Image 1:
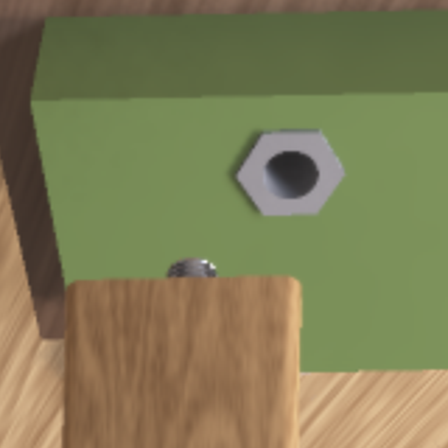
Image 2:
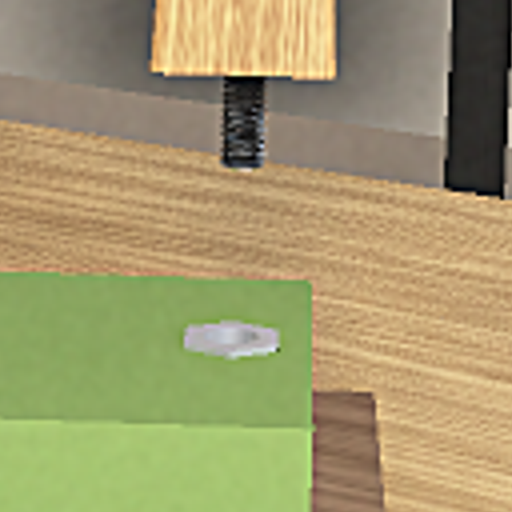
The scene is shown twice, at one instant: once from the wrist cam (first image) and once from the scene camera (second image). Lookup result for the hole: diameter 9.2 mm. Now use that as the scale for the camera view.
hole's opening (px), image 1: (290, 175)
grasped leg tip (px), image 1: (192, 277)
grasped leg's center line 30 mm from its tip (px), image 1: (188, 426)
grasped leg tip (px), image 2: (241, 165)
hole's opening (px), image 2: (231, 336)
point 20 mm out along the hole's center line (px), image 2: (234, 219)
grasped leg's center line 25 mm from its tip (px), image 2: (245, 20)
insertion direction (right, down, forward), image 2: [-0.03, 0.98, 0.21]
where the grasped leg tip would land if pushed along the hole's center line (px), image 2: (238, 310)
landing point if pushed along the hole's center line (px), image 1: (194, 173)
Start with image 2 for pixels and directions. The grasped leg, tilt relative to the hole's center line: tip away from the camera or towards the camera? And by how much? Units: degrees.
0°
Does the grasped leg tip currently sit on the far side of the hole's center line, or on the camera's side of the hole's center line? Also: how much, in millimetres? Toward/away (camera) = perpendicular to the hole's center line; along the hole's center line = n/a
far side, 15.5 mm
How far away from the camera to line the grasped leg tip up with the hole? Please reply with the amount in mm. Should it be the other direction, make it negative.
-15.5
